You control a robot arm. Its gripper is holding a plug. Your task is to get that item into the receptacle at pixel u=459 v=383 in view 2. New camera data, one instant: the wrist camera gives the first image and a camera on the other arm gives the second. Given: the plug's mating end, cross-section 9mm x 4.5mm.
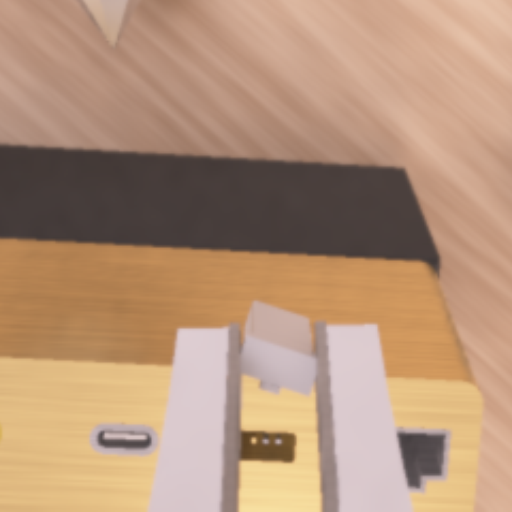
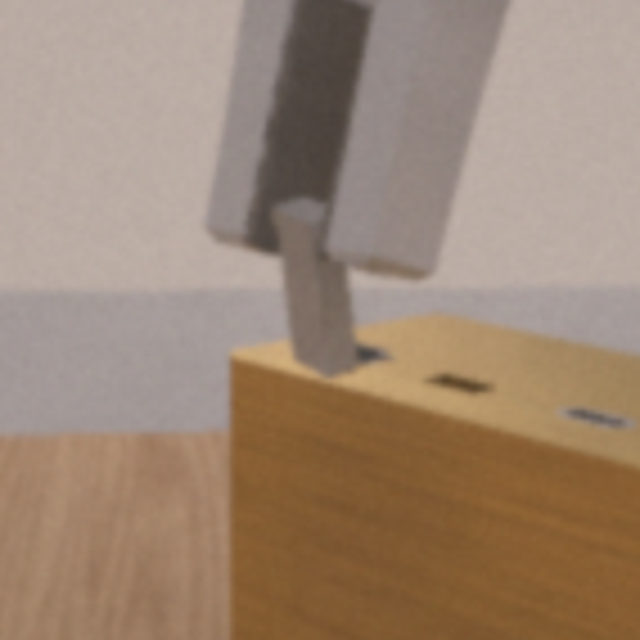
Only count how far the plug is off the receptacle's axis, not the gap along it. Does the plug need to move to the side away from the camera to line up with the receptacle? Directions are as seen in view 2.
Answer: Yes
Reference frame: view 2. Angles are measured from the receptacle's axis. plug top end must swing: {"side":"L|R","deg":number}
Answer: {"side":"R","deg":6}
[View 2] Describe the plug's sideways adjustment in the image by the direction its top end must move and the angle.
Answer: Right, 6°
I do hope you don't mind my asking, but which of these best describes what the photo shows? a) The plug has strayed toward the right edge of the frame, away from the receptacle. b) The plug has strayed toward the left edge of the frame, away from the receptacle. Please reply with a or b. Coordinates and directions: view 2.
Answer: b
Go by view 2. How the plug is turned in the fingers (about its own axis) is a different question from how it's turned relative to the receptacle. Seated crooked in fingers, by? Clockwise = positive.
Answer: +19°
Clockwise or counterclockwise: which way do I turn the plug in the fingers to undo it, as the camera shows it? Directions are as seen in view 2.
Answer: counterclockwise
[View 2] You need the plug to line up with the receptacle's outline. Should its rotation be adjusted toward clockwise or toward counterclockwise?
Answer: It should be adjusted toward counterclockwise.
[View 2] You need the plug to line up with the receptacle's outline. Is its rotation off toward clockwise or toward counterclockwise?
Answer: It's off toward clockwise.
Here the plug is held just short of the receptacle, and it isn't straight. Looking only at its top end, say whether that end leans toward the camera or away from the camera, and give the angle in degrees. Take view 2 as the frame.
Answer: Toward the camera, 7°
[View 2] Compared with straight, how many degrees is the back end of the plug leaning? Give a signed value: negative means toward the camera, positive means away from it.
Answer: -7°
